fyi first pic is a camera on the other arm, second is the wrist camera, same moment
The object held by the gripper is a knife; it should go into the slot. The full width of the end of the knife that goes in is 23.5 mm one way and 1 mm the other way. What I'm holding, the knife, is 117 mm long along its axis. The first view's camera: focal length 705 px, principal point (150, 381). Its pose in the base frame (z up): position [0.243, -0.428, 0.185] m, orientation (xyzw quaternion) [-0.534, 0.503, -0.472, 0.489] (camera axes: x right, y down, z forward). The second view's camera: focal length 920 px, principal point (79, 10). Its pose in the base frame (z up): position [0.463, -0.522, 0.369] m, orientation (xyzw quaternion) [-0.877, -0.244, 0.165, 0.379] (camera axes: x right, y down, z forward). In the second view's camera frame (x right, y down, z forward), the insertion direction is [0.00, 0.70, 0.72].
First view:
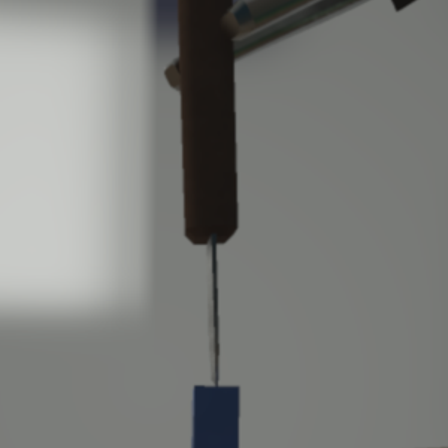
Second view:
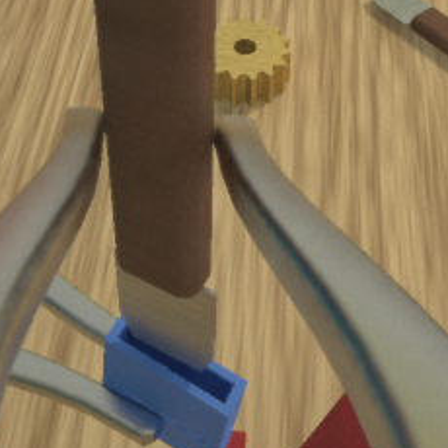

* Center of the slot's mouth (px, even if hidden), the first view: (213, 389)
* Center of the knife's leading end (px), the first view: (214, 383)
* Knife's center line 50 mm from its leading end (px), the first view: (208, 159)
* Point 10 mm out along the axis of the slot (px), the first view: (214, 345)
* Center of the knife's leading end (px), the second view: (166, 353)
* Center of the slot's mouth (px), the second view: (174, 360)
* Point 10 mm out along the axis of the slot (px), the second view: (178, 340)
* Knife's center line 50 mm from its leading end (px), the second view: (161, 213)
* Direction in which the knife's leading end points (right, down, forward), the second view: [0.08, 0.77, 0.63]
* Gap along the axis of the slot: 0.13 cm
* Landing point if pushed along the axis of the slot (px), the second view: (166, 355)
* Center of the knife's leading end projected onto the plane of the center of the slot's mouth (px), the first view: (214, 388)
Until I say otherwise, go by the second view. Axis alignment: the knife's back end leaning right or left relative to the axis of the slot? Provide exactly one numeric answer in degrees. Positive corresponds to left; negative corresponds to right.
5.7
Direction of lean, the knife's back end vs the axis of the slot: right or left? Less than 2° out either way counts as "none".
Left
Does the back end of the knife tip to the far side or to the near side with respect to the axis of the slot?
Far side
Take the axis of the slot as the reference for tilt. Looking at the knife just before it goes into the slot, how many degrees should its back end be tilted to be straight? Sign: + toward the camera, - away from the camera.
+5.4°
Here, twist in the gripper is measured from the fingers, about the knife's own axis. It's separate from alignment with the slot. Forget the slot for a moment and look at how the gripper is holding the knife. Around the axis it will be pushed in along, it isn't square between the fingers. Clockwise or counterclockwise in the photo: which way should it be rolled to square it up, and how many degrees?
counterclockwise, 29.1 degrees
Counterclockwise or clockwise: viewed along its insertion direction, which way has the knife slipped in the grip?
It has slipped clockwise in the grip.
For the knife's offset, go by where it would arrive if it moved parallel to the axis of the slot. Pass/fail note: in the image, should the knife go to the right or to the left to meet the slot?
To the right
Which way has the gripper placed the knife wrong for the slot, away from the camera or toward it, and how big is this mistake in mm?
Away from the camera, 0.6 mm.
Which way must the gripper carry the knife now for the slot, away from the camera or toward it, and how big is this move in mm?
Toward the camera, 0.6 mm.
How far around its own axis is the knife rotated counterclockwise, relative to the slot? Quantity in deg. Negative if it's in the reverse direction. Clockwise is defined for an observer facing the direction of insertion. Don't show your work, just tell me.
0.7
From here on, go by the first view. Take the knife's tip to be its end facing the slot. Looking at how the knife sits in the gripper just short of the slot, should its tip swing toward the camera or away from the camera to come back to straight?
Its tip should swing 7.4° toward the camera.
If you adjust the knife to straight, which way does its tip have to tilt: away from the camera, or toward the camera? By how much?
Toward the camera, 7.4 degrees
